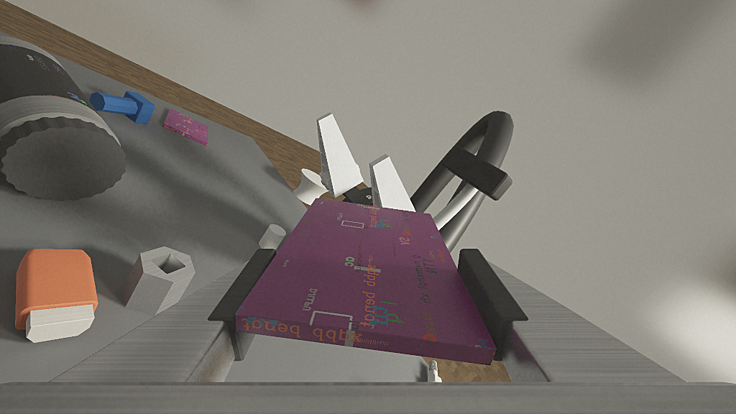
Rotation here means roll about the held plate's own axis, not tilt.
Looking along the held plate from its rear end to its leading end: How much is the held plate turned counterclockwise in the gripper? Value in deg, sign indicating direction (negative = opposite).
-8

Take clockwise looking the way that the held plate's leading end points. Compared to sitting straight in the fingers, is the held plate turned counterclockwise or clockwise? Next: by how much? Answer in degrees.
8 deg clockwise

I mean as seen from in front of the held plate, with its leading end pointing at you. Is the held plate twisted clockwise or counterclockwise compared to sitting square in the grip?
Counterclockwise

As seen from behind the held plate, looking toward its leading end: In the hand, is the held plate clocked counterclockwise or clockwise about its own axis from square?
Clockwise
